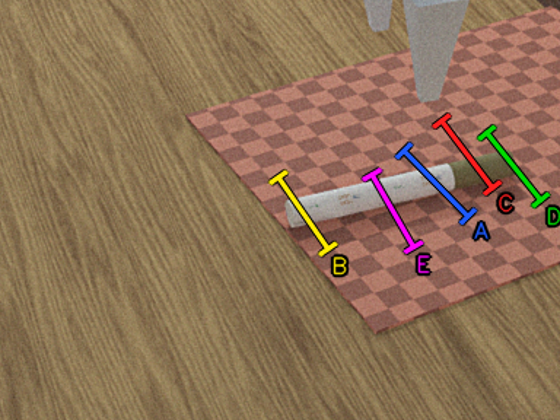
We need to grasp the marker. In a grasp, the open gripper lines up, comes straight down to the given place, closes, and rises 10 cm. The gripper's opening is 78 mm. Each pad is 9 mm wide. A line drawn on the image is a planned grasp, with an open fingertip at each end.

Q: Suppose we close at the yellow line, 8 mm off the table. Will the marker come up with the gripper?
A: Yes.
